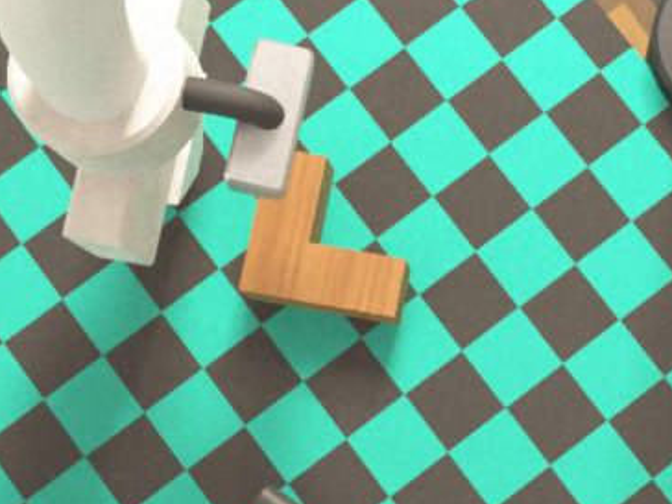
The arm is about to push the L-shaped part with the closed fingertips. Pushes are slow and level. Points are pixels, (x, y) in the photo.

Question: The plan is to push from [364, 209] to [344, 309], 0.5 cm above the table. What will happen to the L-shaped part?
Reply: It slides, and turns clockwise by about 25° (seen from above).

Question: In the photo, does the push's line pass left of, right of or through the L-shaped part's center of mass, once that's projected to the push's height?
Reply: Right of it
